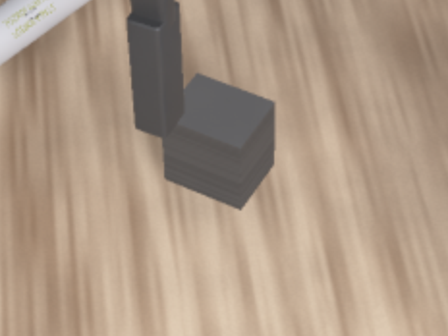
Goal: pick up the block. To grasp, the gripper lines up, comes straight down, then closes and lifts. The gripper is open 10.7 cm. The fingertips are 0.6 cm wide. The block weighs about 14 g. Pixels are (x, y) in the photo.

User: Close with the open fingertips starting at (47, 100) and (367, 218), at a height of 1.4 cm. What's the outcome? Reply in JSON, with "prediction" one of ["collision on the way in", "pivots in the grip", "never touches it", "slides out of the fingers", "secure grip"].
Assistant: {"prediction": "secure grip"}
